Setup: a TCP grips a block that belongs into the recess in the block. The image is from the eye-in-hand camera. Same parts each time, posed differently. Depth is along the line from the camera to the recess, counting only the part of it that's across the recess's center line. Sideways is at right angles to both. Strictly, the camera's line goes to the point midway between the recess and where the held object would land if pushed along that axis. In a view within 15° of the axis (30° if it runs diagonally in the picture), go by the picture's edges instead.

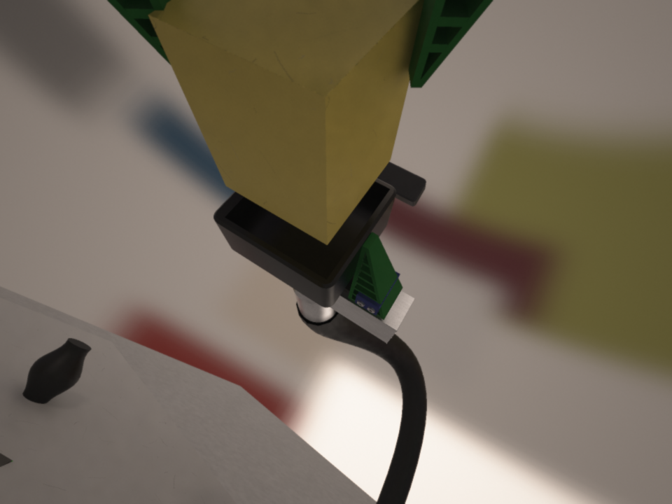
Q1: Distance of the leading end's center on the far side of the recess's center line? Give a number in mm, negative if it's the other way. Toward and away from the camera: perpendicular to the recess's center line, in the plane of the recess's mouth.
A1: 1.8
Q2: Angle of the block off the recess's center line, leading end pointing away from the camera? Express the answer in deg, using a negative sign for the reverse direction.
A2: 0
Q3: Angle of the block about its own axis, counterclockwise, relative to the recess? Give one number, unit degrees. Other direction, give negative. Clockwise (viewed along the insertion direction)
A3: 0
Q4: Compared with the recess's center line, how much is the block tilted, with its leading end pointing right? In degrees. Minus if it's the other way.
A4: 0
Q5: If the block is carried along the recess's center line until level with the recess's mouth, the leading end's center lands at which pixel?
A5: [312, 199]
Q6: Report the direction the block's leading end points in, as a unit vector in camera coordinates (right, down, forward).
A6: [-0.02, 0.44, 0.90]

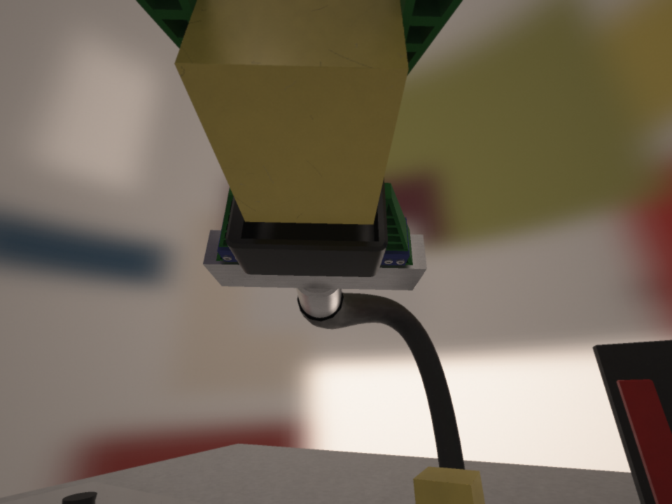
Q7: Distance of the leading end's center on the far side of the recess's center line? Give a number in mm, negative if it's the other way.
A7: 0.0
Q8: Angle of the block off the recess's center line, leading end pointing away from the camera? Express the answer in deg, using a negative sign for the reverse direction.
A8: 0
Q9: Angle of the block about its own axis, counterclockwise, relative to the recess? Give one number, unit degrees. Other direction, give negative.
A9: 0
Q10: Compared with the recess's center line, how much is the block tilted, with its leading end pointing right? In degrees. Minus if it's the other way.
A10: 0
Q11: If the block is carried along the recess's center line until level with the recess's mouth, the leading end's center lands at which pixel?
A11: [313, 184]
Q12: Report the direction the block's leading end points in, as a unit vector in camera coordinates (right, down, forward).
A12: [-0.01, 0.44, 0.90]

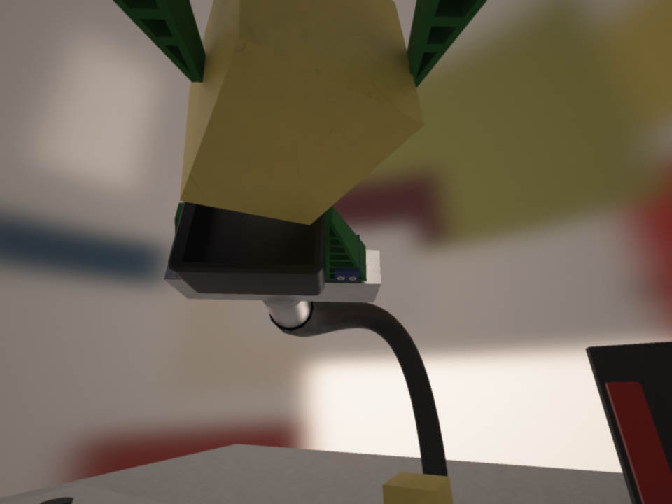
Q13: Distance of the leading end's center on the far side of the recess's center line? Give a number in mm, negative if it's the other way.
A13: 6.4
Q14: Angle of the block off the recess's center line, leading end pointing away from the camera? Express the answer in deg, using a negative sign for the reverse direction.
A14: 13
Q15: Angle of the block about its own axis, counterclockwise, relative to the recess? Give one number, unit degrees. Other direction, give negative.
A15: 8
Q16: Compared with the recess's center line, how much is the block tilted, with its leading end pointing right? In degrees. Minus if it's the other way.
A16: -29
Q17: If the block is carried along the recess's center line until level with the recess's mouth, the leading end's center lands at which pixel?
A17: [262, 195]
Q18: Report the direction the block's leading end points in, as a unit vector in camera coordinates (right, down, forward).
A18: [-0.54, 0.35, 0.77]

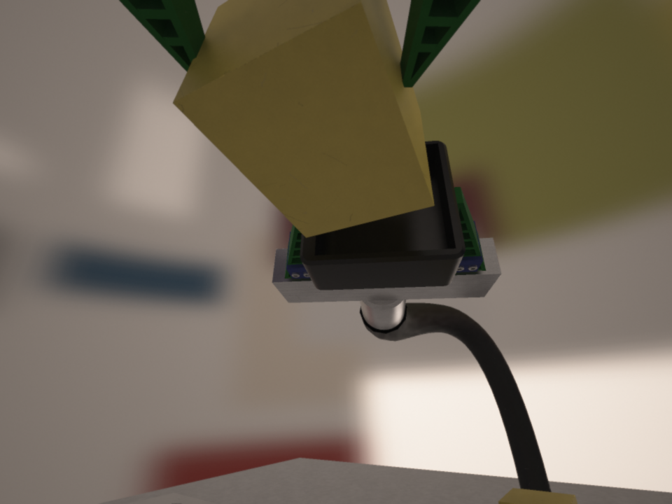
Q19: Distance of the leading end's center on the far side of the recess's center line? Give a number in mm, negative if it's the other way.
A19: 0.5
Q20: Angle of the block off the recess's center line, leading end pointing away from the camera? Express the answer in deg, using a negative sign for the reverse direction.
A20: -4
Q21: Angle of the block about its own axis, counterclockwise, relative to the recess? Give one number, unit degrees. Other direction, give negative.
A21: 0
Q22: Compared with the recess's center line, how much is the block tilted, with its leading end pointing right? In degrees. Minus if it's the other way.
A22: 18
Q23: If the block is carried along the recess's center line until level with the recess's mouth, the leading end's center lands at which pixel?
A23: [366, 196]
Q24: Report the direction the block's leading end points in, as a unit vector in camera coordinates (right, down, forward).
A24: [0.44, 0.48, 0.76]

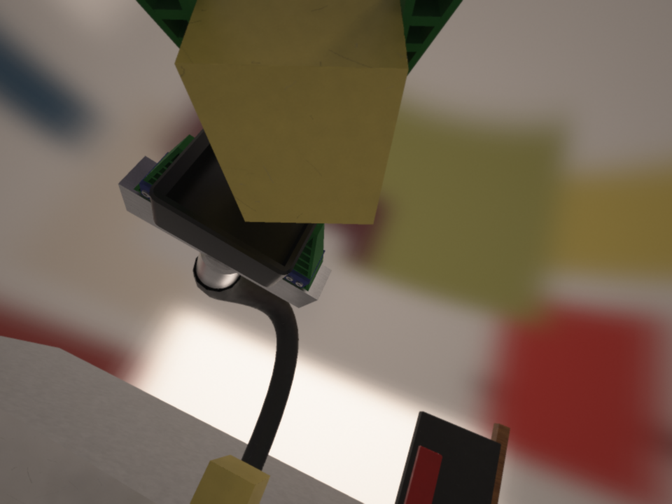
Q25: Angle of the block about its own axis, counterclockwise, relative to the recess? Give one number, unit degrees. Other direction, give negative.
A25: 22
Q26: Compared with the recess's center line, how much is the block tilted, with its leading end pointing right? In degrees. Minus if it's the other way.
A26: 25
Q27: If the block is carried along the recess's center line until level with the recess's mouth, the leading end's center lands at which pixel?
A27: [295, 195]
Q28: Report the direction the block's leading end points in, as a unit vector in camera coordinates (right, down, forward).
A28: [-0.01, 0.44, 0.90]

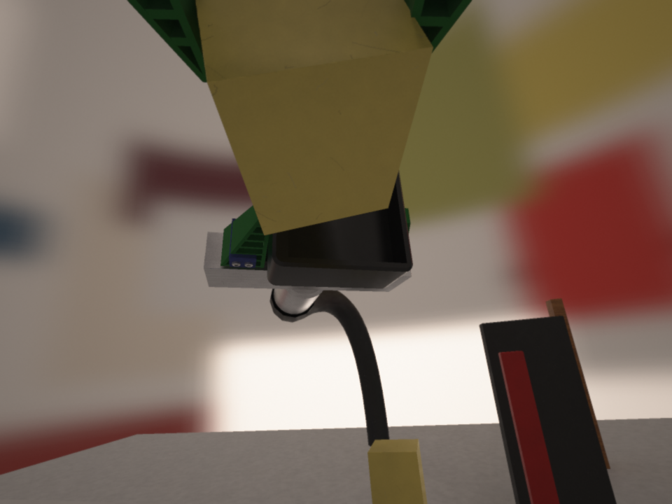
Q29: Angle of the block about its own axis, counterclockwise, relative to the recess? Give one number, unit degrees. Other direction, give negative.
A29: 12
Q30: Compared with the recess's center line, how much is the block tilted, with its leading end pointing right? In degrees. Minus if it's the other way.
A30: 14
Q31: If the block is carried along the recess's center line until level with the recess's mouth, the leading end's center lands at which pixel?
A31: [305, 195]
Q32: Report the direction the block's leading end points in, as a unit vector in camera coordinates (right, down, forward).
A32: [-0.01, 0.44, 0.90]

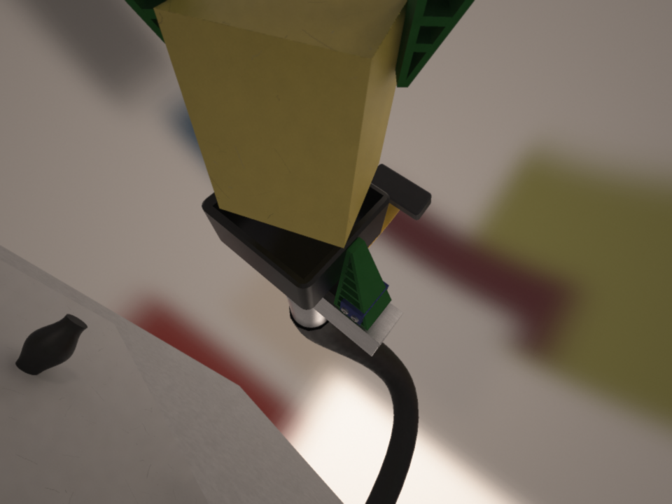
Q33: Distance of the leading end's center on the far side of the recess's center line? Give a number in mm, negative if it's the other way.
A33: -5.9
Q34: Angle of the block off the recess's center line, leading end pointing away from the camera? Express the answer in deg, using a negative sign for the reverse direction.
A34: -7
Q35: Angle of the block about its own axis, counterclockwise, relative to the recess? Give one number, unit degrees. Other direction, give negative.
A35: 20
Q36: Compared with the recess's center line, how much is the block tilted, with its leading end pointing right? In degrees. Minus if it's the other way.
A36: -3
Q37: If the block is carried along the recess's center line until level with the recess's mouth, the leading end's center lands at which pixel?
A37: [307, 208]
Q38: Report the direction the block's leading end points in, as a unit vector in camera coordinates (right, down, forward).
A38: [-0.07, 0.57, 0.82]

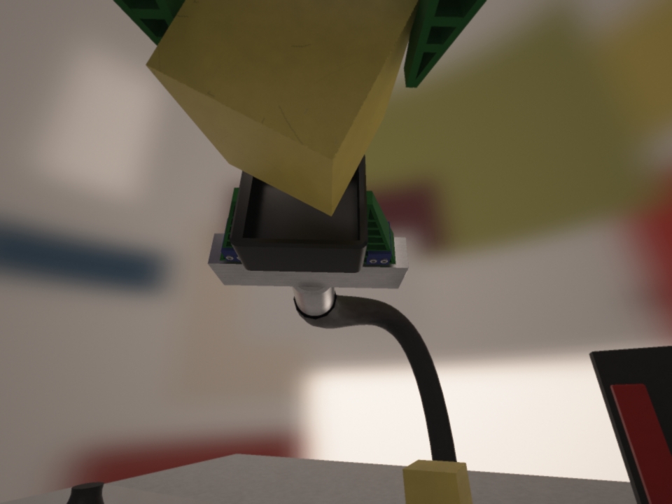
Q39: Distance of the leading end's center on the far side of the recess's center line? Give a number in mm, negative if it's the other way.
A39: 3.5
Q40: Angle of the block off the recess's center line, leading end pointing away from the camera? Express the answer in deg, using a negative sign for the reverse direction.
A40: 22
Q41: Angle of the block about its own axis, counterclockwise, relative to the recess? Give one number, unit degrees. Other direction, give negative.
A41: -26
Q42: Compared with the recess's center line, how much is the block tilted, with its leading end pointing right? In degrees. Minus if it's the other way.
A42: 2
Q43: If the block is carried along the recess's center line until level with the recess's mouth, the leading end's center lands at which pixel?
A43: [310, 186]
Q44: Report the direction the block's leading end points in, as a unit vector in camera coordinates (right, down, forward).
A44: [-0.02, 0.09, 1.00]
